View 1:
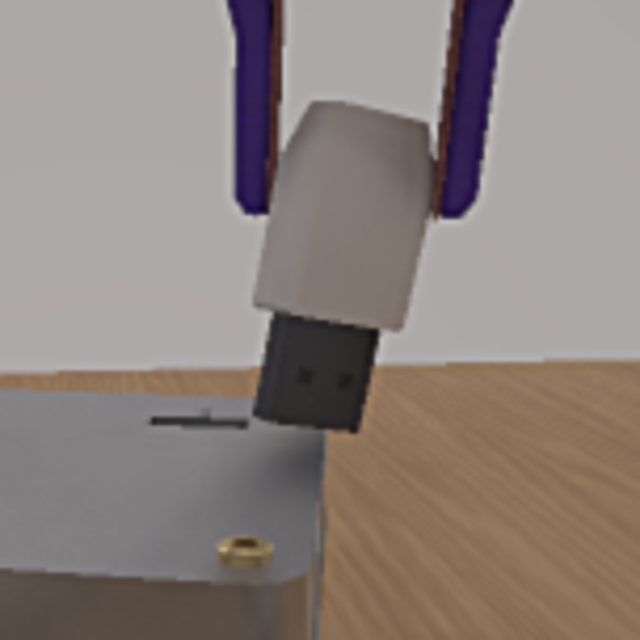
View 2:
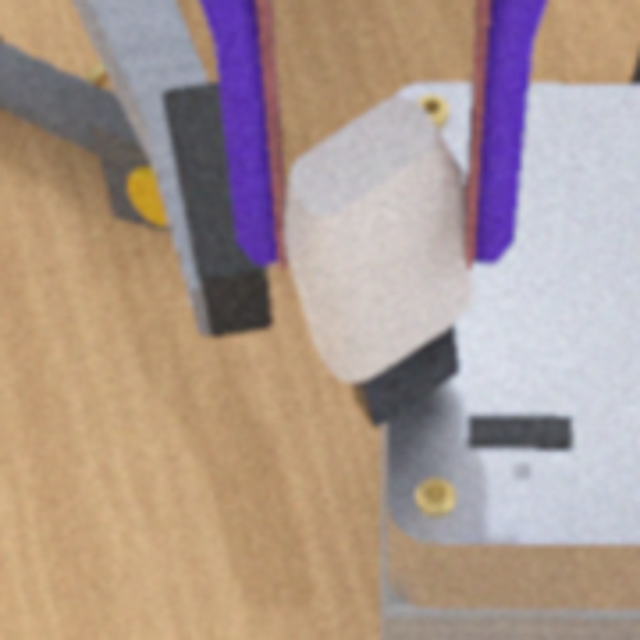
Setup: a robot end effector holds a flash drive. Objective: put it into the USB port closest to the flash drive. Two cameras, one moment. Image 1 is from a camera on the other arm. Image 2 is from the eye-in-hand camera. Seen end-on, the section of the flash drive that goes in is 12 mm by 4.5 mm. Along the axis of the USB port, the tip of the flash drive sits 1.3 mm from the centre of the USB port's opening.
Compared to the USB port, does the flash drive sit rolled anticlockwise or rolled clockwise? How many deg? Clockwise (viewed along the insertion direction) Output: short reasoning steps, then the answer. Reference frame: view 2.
Across its lower end, its midline runs from [364, 416] to [452, 359]
Matched to the USB port, that would run from [357, 392] to [459, 383]
So it's rolled about 31° anticlockwise
=> anticlockwise, 31°

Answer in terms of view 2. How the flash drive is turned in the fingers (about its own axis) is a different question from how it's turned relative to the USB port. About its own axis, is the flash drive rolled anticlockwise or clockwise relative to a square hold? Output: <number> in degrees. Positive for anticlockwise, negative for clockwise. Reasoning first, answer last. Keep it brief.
Across its lower end, its midline runs from [364, 416] to [452, 359]
Square in the fingers, that would run from [357, 391] to [459, 383]
So it's rolled about 31° anticlockwise
=> 31

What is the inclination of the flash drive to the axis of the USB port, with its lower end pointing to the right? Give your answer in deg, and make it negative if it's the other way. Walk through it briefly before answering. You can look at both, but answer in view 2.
Lower end at [408, 387]
30 mm back along its center line: [369, 190]
If it were straight, that would be at [417, 149]
The difference has a component of 43.3 px to the left
At about 10.94 px/mm, that's 43.3 / 10.94 = 4.0 mm
Its top leans asin(4.0 / 30) = 8° that way, so its lower end points to the right
=> 8

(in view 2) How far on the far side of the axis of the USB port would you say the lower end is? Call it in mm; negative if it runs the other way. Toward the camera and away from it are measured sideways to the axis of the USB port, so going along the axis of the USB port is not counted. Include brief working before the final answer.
View 2: lower end at [408, 387], USB port at [520, 432]
View 1: lower end at [305, 425], USB port at [198, 422]
Let g be the gap along the axis, d the offset away from view 2's camera, and s the offset to the right in view 2
s ≈ -13.5 mm
In view 2 it looks 2.8 mm out along the axis: 0.64 g + 0.77 d + 0.05 s = 2.8
In view 1 it looks -0.3 mm out along the axis: 0.97 g - 0.23 d + 0.05 s = -0.3
Solving: g = 1.2 mm, d = 3.5 mm
=> 3.5

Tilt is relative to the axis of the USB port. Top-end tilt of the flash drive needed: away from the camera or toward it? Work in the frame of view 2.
The top end needs tilting 9° away from the camera.

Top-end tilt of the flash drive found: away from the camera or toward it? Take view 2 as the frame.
The top end is tilted 9° toward the camera.
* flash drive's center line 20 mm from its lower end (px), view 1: [342, 247]
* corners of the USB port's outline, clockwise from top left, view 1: [151, 415], [251, 419], [247, 428], [144, 424]
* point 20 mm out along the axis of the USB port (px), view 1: [201, 252]
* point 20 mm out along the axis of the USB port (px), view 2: [544, 294]
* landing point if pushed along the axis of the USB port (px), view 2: [408, 395]
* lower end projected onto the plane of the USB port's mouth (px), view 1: [304, 436]
